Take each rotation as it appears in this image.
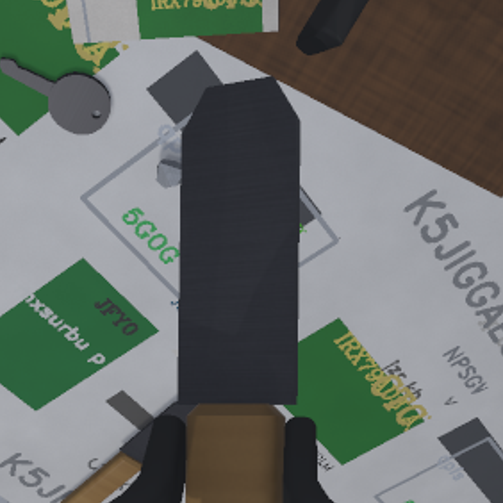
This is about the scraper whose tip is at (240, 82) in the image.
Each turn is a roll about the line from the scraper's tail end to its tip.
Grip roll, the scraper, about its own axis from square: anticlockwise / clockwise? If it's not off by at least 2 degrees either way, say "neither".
anticlockwise
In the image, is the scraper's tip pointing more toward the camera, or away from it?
away
